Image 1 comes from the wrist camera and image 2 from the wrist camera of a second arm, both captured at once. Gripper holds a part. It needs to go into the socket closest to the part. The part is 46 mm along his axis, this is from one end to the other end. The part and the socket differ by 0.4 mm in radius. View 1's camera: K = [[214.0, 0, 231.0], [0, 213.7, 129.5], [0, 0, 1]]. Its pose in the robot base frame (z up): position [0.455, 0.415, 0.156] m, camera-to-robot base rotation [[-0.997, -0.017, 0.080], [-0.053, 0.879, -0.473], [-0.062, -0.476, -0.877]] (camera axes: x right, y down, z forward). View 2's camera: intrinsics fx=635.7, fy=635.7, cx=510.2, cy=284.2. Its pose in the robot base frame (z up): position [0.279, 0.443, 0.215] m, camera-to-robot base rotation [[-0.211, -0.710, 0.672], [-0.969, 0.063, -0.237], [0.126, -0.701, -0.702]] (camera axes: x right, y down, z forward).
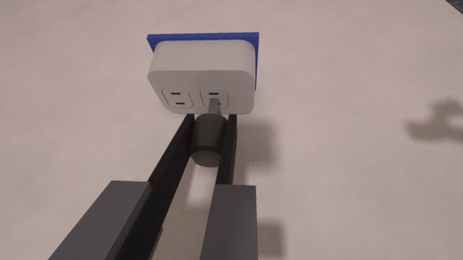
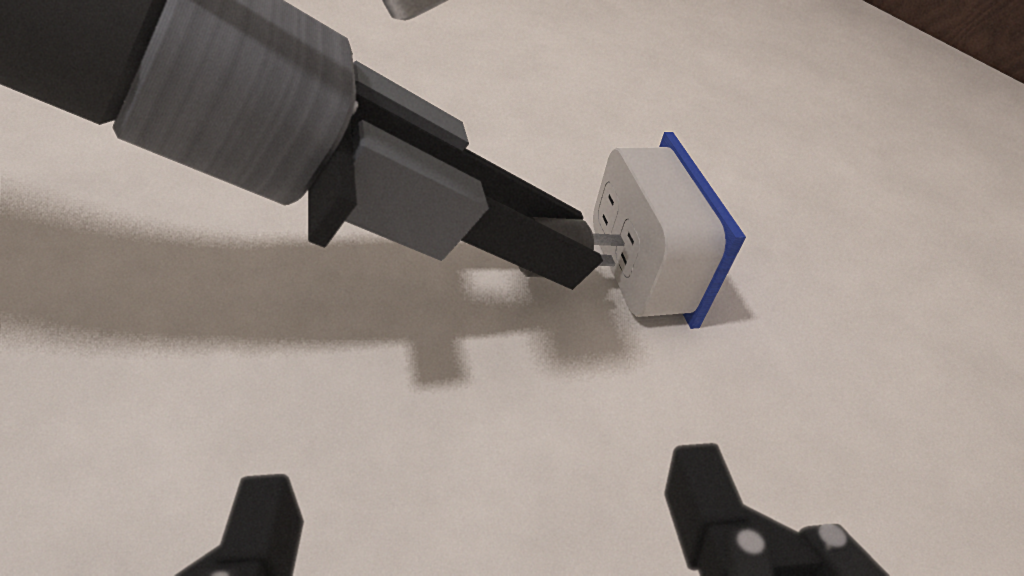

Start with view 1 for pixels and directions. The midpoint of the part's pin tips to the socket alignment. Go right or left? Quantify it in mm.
1 mm left
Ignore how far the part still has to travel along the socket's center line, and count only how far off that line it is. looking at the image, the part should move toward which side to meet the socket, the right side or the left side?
the left side
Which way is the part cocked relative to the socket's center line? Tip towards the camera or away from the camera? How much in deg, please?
6° away
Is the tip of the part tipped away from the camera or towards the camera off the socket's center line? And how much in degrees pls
6° away
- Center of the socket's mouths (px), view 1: (214, 98)
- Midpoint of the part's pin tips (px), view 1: (215, 104)
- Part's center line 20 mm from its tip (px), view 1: (212, 125)
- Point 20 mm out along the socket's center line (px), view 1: (212, 121)
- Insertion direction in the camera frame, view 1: [0.05, -0.88, 0.47]
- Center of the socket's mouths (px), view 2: (627, 248)
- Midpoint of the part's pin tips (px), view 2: (617, 250)
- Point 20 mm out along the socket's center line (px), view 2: (587, 250)
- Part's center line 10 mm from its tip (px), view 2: (598, 249)
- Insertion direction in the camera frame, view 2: [0.97, -0.06, 0.24]
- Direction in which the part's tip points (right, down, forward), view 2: [0.95, 0.02, 0.31]
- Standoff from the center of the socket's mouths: 5 mm
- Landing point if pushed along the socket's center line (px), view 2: (628, 250)
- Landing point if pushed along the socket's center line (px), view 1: (216, 98)
